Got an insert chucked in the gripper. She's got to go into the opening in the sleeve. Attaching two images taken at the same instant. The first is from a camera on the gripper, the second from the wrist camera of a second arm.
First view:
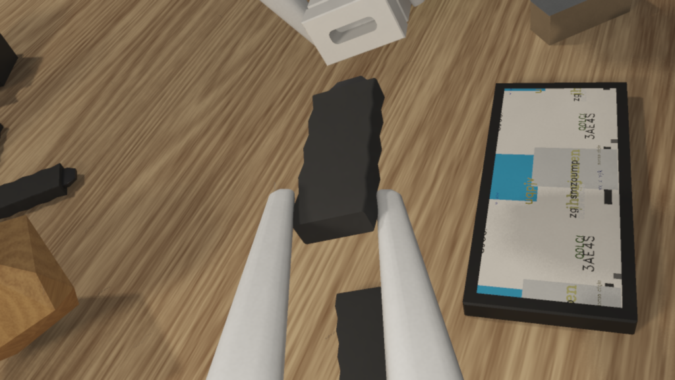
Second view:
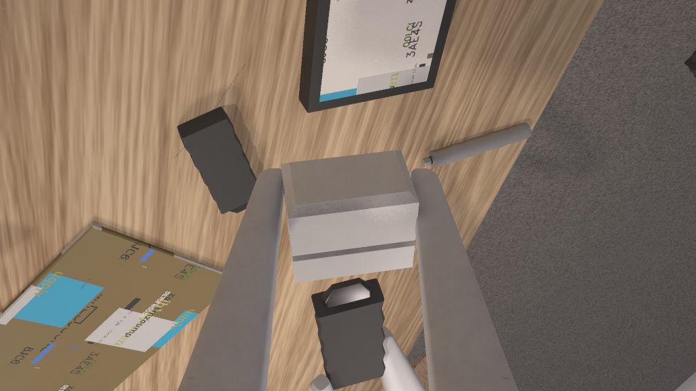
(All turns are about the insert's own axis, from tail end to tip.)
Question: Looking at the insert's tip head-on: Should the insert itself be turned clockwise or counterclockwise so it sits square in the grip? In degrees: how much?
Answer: Counterclockwise, 23.2 degrees
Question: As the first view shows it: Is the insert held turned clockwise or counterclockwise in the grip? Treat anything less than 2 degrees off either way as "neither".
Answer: Counterclockwise
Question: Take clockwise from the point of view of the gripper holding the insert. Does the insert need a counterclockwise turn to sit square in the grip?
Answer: No
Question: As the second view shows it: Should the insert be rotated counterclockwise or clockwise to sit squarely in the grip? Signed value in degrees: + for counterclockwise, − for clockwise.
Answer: 23.2
